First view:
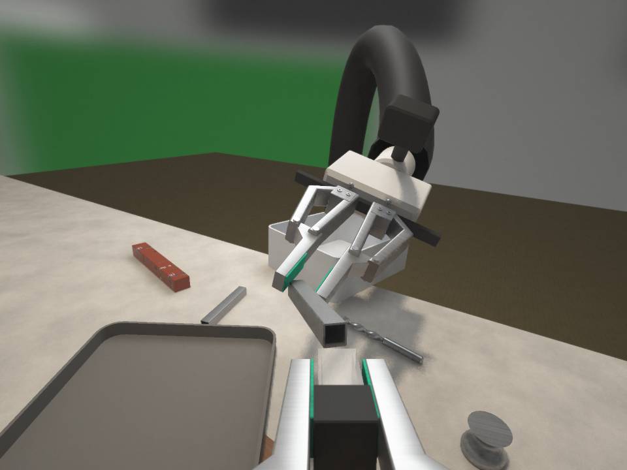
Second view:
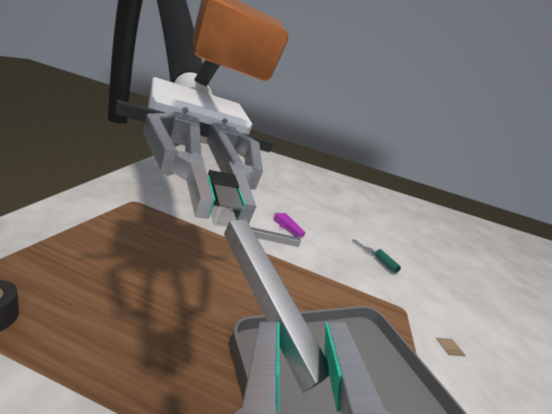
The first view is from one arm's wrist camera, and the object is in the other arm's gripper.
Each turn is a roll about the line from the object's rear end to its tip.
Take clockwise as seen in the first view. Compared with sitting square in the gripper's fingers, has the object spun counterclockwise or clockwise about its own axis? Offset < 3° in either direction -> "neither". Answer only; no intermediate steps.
counterclockwise
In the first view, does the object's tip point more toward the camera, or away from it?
toward
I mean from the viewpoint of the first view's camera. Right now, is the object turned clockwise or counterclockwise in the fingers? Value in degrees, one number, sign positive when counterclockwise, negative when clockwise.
+27
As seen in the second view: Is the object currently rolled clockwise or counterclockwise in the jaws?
clockwise
